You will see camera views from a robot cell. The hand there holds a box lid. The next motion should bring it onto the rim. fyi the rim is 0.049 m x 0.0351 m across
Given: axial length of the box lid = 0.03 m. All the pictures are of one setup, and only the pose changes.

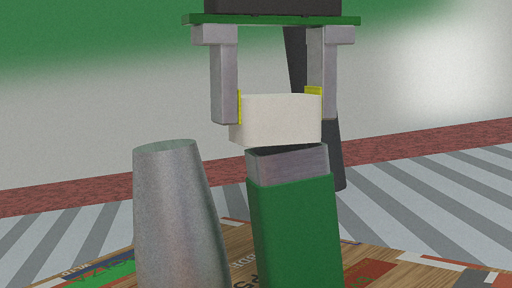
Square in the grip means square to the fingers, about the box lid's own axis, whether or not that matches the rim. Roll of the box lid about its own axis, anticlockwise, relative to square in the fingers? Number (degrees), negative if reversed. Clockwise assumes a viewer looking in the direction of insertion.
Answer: 0
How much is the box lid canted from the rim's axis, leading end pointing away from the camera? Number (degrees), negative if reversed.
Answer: -2
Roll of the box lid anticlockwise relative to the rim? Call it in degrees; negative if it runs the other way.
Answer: 6
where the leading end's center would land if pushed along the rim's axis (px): [275, 147]
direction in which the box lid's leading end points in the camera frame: [0.01, 0.99, 0.13]

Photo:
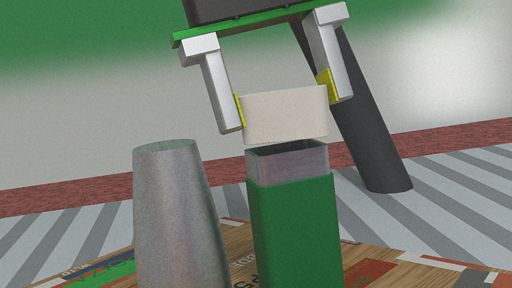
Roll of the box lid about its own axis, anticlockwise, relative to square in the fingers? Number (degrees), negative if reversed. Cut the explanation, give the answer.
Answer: -27
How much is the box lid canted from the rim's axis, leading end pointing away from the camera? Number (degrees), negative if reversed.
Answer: -3
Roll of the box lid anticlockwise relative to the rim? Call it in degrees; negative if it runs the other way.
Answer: -27
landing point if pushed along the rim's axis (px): [289, 147]
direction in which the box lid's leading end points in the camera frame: [0.13, 0.98, 0.12]

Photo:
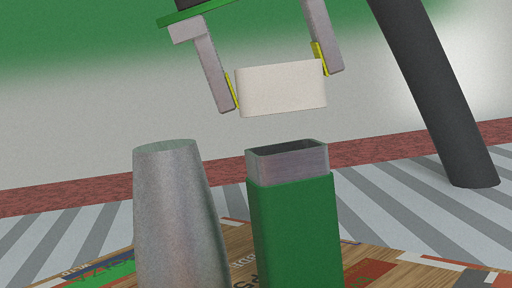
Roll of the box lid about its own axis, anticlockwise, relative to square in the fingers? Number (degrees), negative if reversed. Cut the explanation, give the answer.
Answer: 1
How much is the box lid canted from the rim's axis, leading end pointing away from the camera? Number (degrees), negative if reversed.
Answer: -5
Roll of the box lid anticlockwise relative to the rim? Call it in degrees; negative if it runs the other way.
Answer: -12
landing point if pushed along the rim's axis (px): [286, 148]
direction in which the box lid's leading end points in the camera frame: [0.13, 0.99, 0.08]
